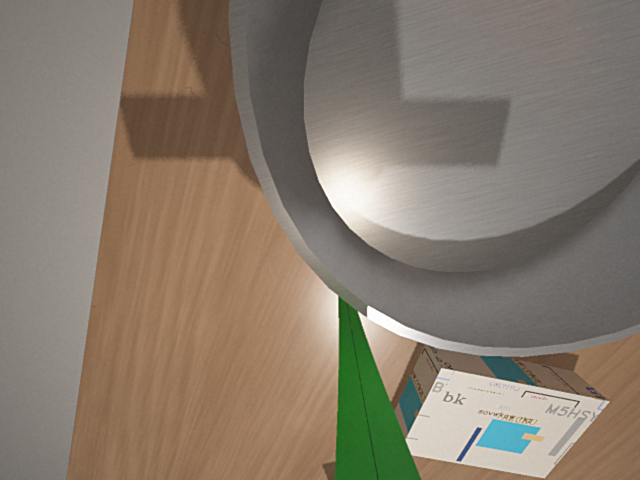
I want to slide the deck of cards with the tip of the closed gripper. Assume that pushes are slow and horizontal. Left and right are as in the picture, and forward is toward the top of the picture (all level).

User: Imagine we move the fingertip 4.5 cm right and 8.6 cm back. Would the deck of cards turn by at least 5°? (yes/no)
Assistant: yes
